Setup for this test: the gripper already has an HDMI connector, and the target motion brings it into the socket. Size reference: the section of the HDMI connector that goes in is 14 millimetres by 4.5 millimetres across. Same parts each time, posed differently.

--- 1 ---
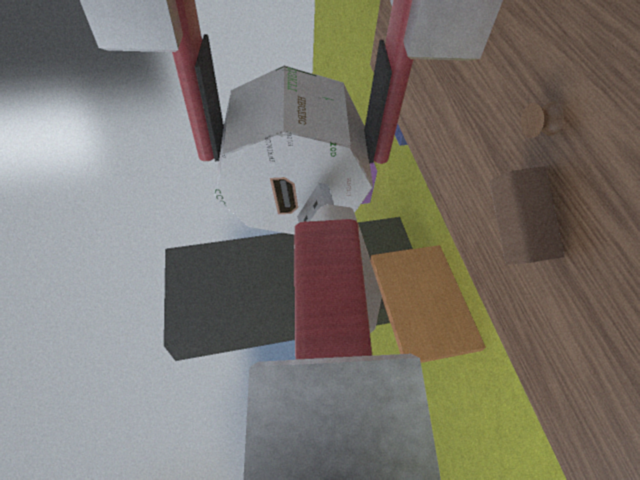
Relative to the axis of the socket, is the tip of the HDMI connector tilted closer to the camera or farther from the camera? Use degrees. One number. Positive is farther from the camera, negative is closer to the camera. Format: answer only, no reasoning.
0.4
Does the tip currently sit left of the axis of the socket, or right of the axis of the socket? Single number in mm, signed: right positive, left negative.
7.8
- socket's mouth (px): (285, 196)
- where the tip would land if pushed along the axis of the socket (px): (314, 196)

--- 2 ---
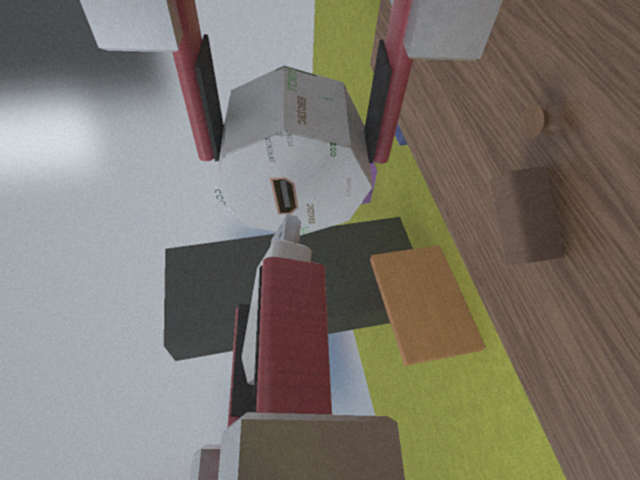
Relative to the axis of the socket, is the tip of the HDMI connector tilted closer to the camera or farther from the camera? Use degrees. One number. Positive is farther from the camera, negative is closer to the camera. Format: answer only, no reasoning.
-2.4
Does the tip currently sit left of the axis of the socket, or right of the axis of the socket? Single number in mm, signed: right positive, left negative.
0.6
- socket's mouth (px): (285, 196)
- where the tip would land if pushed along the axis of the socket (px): (287, 204)

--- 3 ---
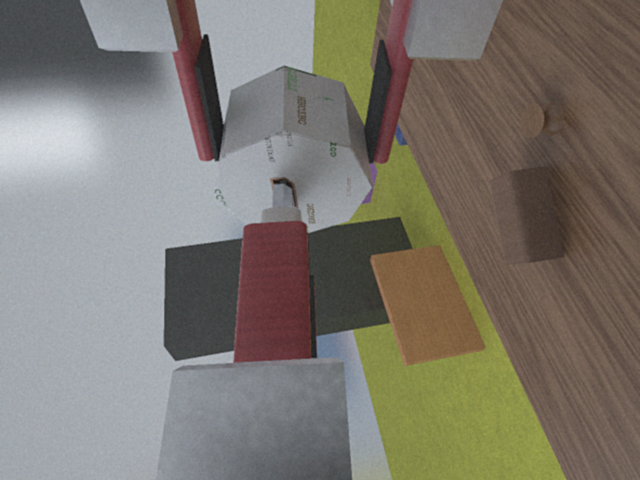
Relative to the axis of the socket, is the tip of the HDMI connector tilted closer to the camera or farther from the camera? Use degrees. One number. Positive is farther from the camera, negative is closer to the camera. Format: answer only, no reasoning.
0.0
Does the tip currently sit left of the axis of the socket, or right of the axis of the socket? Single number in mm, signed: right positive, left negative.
0.0
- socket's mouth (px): (285, 196)
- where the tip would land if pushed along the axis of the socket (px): (285, 196)

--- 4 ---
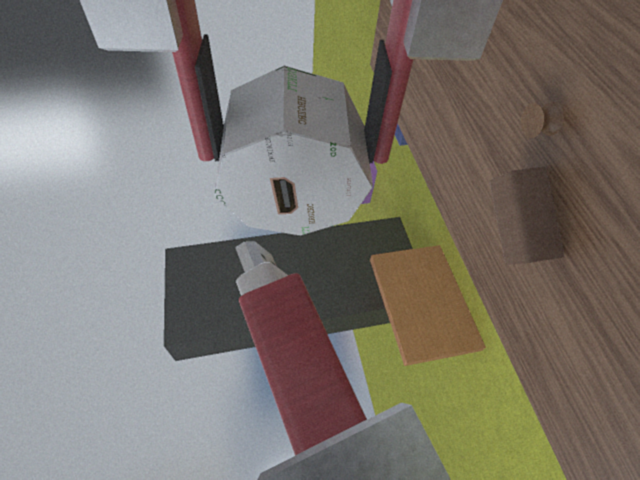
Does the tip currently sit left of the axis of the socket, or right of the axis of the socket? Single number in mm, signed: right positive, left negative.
-7.3
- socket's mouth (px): (285, 196)
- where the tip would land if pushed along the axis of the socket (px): (258, 210)

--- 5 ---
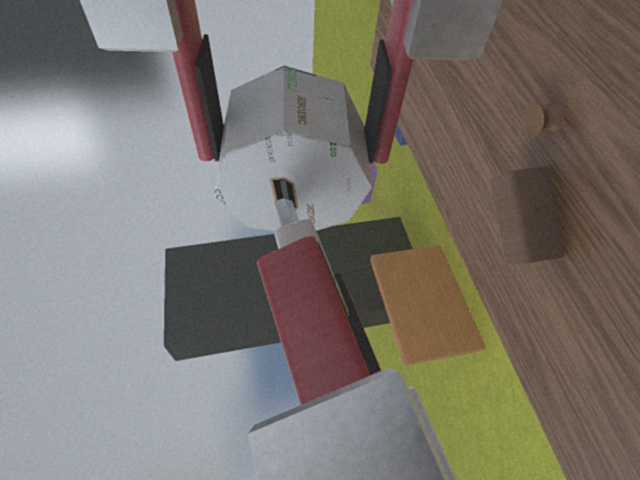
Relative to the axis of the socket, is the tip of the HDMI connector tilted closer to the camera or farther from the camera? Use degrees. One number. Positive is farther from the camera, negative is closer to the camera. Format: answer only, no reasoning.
-1.6
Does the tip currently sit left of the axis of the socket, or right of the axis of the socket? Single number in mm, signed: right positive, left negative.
0.1
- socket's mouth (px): (285, 196)
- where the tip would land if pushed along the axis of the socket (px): (285, 200)
